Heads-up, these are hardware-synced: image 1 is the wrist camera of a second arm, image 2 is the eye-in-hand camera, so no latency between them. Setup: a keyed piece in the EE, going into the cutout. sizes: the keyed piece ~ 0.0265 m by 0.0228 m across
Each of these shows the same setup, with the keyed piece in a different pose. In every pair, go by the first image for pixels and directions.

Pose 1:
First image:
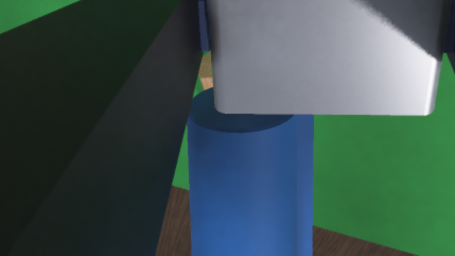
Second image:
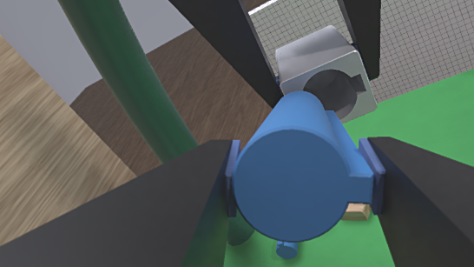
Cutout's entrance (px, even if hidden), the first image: (320, 61)
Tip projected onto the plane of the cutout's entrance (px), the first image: (240, 62)

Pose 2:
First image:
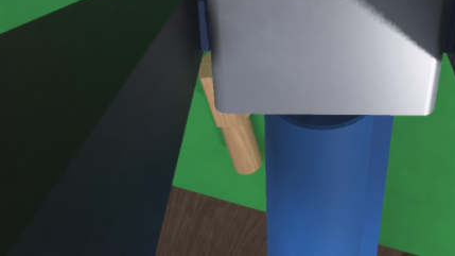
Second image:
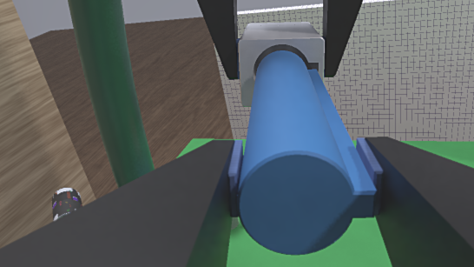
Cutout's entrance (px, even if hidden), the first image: (320, 61)
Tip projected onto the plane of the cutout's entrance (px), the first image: (320, 61)

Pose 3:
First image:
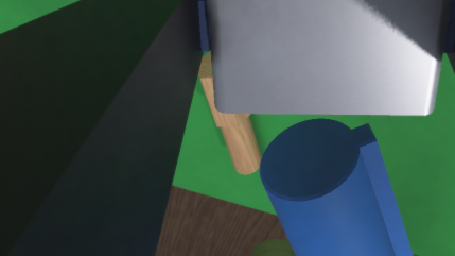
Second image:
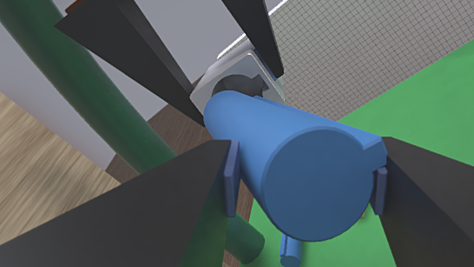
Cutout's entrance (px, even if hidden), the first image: (320, 61)
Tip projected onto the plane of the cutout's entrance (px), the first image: (310, 63)

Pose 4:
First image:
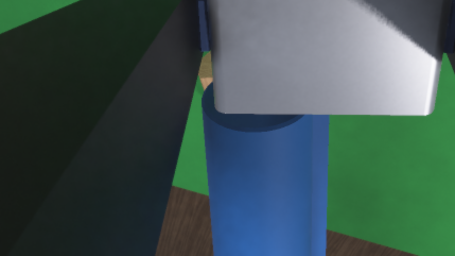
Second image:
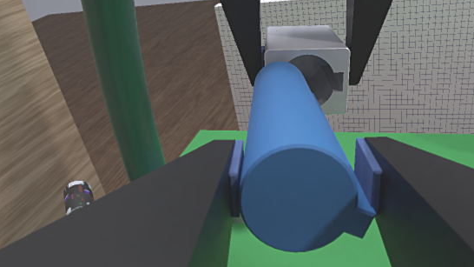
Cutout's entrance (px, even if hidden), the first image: (320, 61)
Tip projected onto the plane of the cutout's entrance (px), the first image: (256, 62)

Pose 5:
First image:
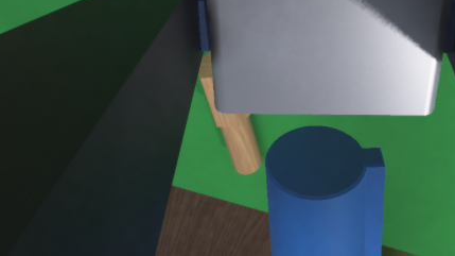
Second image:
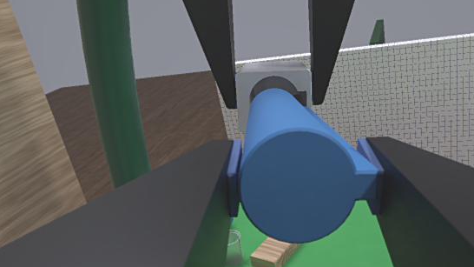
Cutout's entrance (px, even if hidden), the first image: (320, 61)
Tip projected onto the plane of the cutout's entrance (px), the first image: (319, 57)

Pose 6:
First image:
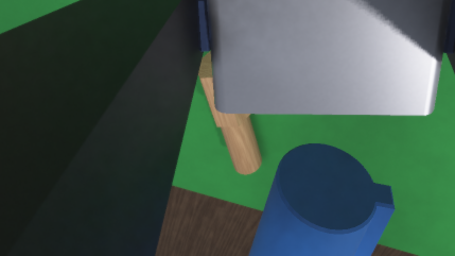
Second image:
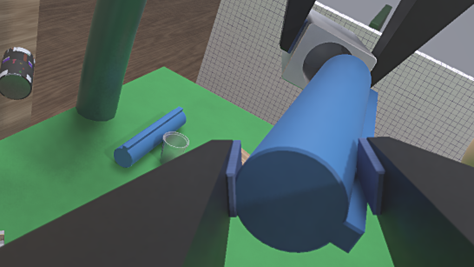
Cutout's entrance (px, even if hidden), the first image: (320, 61)
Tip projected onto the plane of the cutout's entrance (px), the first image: (333, 73)
